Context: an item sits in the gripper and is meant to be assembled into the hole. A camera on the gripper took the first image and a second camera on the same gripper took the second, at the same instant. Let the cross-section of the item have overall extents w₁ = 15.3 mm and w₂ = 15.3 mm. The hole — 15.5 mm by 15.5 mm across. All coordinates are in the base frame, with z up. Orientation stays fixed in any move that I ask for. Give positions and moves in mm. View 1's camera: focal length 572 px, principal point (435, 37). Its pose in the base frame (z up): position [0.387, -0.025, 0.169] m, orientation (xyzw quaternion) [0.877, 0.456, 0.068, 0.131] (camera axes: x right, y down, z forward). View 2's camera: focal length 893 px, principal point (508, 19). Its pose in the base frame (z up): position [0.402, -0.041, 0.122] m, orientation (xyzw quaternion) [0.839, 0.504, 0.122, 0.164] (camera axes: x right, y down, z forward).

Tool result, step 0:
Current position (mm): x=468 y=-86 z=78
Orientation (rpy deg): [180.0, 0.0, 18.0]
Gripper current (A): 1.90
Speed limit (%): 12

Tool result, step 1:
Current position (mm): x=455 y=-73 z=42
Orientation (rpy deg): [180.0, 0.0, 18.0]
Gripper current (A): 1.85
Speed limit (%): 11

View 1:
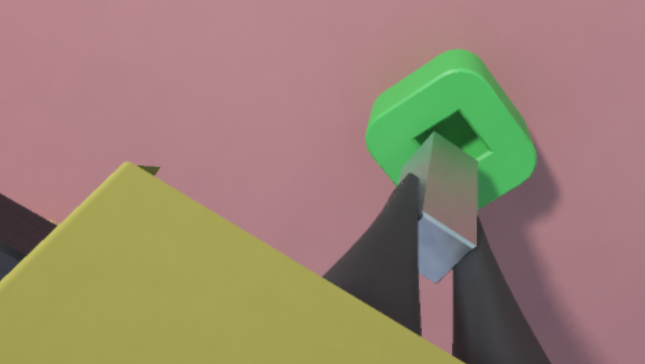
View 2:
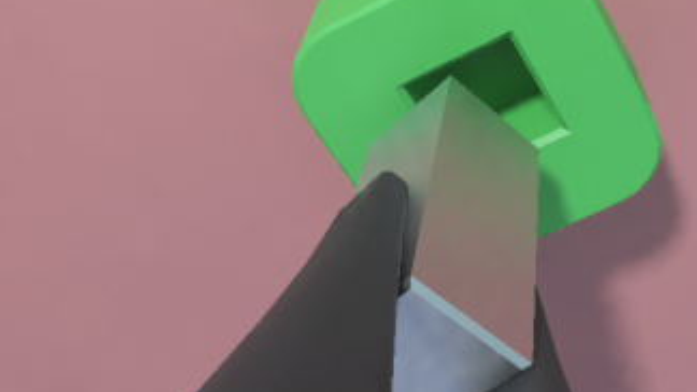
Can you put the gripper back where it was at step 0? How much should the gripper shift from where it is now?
x=13 y=-13 z=36
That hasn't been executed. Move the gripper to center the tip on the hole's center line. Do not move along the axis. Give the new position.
x=455 y=-69 z=42
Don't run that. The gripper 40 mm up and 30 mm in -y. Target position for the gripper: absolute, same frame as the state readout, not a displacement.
x=455 y=-103 z=82
